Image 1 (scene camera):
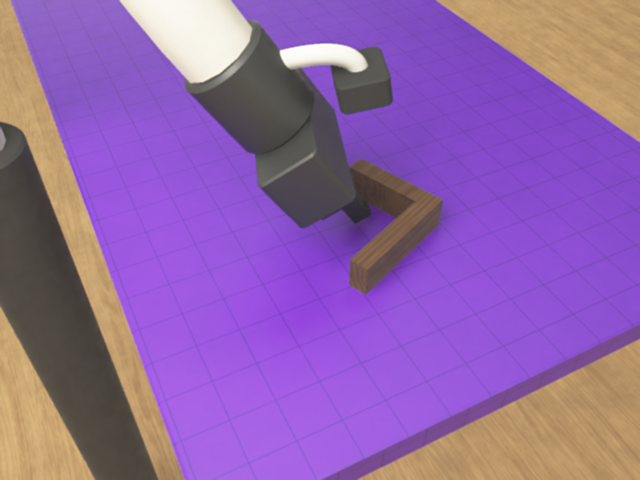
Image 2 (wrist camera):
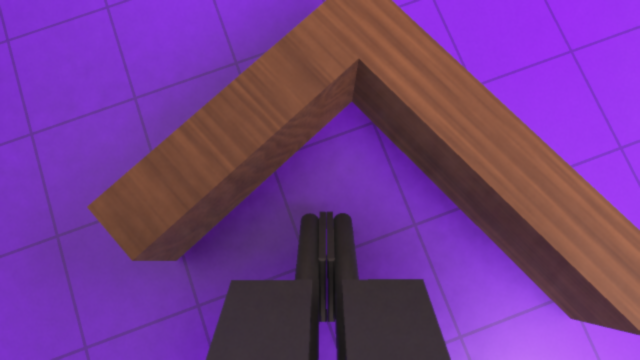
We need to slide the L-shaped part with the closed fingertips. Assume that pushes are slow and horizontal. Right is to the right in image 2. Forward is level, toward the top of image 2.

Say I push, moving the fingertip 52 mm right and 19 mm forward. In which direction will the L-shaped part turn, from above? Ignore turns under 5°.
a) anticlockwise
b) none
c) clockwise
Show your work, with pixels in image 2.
The push goes from [326, 239] to [517, 167].
In image 2, it goes mostly right.
The center of mass is at [376, 150]. Projected to the push's height, it's at [375, 154].
The push's line passes below the center of mass.
Pushing right, below the center of mass, turns it counterclockwise.
Answer: a

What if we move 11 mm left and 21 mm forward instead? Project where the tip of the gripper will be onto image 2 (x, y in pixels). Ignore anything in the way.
[284, 161]
